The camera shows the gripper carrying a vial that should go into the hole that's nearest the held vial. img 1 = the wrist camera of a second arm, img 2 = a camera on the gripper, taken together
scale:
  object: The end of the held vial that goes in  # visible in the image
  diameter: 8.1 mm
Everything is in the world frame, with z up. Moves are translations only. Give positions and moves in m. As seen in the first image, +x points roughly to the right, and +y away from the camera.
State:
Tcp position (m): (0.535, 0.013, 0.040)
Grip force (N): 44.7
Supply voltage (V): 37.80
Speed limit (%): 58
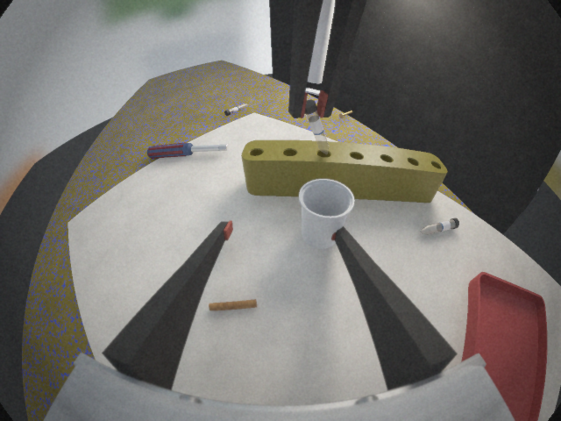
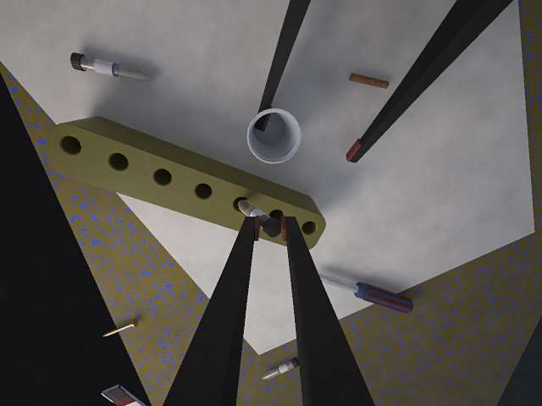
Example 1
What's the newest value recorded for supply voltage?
37.80 V

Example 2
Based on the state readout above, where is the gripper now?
(0.535, 0.013, 0.040)

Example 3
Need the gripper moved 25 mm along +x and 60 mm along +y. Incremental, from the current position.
(0.025, 0.060, 0.000)
